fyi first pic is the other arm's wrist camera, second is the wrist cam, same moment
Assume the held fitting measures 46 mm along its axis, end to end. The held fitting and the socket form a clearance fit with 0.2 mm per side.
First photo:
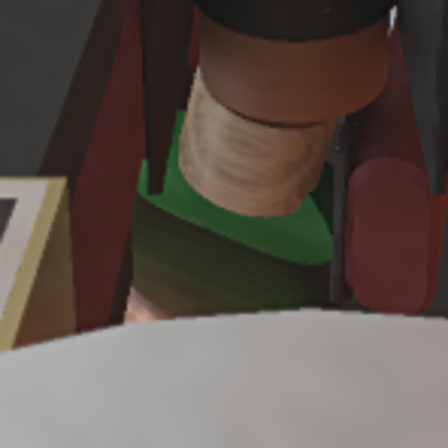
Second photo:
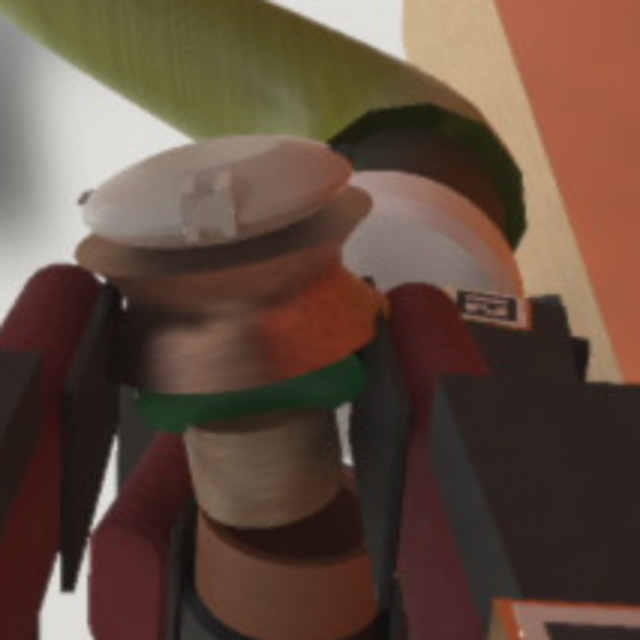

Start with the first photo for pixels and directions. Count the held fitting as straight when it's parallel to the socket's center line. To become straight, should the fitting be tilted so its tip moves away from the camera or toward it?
It should be tilted so its tip moves away from the camera.
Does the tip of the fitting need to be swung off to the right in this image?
No.
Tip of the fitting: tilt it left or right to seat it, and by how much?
Left by 13°
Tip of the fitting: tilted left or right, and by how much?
Right by 13°
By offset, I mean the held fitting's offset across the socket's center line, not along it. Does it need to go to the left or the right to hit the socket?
right
